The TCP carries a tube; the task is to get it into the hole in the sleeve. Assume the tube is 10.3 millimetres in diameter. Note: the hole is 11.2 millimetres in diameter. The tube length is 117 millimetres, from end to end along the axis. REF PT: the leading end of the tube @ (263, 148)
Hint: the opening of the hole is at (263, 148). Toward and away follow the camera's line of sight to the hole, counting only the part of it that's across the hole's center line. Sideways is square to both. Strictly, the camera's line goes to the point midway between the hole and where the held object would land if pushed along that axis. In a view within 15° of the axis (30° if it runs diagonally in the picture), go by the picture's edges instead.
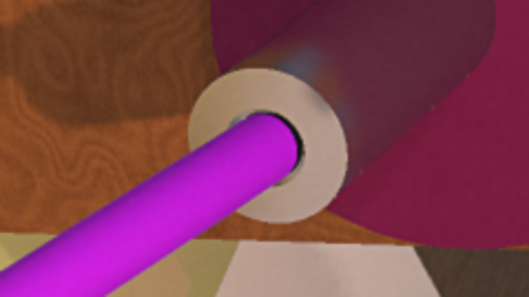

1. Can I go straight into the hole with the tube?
No. Swing the tube's rear end 6° toward the bottom of the picture, pivoting on its leading end. Shift the tube 9 mm away from the viewer. Then push it straight in.
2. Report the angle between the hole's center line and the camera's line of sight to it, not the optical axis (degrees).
41°
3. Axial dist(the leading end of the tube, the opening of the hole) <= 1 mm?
No
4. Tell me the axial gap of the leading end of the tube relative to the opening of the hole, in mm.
10 mm
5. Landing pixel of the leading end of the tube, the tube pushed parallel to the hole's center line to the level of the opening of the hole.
(303, 114)
